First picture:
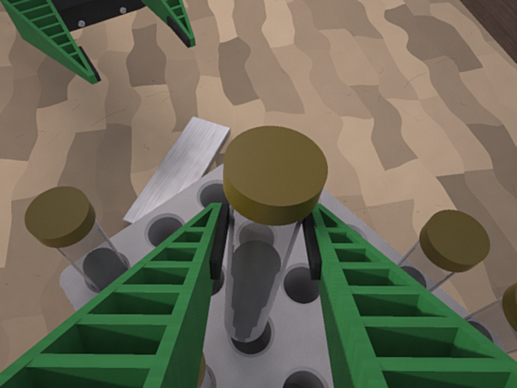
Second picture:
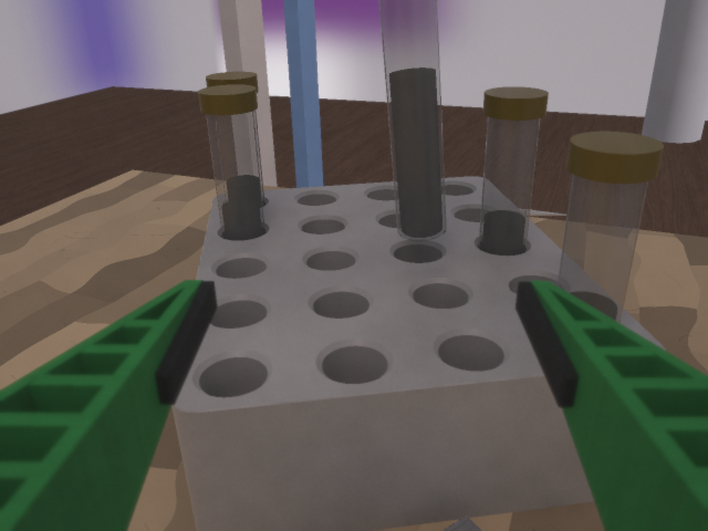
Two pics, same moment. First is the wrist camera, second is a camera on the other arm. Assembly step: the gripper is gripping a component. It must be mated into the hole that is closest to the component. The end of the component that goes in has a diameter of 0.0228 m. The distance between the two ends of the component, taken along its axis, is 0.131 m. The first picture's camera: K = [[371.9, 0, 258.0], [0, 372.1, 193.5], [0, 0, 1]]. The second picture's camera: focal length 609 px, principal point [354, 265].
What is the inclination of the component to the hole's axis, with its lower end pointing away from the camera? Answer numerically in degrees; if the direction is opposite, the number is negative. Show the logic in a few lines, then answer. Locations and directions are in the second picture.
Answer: If it were straight, the component would be seen about 67° from end-on
It's seen about 66° from end-on
Its top leans 67 - 66 = 1° toward the camera, so its lower end points away from the camera
Answer: +1
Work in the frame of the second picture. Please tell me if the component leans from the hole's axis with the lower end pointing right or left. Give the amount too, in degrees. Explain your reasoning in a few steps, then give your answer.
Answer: Lower end at [422, 231]
50 mm back along its center line: [415, 126]
If it were straight, that would be at [424, 125]
The difference has a component of 9.2 px left
At about 2.33 px/mm, that's 9.2 / 2.33 = 3.9 mm
Its top leans asin(3.9 / 50) = 4° that way, so its lower end points right
Answer: right, 4 degrees
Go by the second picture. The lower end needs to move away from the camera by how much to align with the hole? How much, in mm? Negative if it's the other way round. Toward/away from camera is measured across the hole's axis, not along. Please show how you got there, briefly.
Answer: The second picture: lower end at [422, 231], hole at [417, 250]
The first picture: lower end at [244, 320], hole at [250, 331]
Let g be the gap along the axis, d the offset away from the second picture's camera, and s the offset to the right in the second picture
s ≈ 1.7 mm
In the second picture it looks 9.0 mm out along the axis: 0.91 g + 0.42 d = 9.0
In the first picture it looks 5.3 mm out along the axis: 0.22 g - 0.84 d - 0.5 s = 5.3
Solving: g = 11.8 mm, d = -4.2 mm
Answer: +4.2
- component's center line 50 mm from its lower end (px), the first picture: [251, 285]
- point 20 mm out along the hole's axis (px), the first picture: [251, 322]
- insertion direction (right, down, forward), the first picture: [-0.03, 0.55, 0.84]
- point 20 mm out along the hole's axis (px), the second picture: [418, 212]
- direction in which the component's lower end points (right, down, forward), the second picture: [0.11, 0.89, 0.45]
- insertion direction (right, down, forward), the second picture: [0.03, 0.90, 0.44]
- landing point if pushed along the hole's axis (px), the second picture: [421, 254]
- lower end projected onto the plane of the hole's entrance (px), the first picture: [244, 326]
